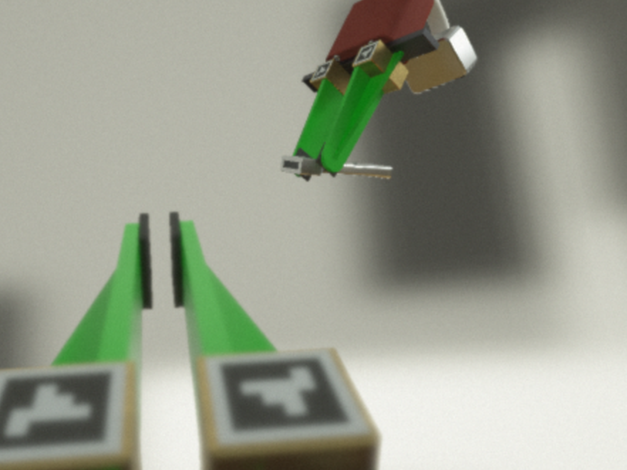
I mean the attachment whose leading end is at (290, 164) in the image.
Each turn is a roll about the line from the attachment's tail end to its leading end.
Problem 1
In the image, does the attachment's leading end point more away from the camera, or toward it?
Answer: toward
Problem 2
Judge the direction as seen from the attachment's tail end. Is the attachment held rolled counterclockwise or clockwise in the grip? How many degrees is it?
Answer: 13.3 degrees counterclockwise
